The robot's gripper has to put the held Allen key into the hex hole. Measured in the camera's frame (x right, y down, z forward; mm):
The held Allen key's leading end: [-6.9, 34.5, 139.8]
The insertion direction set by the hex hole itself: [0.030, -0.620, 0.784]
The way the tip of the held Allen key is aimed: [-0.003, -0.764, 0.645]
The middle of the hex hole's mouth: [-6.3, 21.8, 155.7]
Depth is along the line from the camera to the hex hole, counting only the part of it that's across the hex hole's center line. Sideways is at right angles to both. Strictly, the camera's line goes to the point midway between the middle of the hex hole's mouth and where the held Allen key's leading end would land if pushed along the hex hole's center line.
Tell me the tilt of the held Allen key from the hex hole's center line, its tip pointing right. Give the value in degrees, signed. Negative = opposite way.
-3
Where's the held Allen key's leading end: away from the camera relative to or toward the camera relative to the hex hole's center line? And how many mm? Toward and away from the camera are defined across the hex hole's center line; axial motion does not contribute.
away, 0.1 mm
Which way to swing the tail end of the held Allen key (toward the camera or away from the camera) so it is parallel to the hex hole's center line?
toward
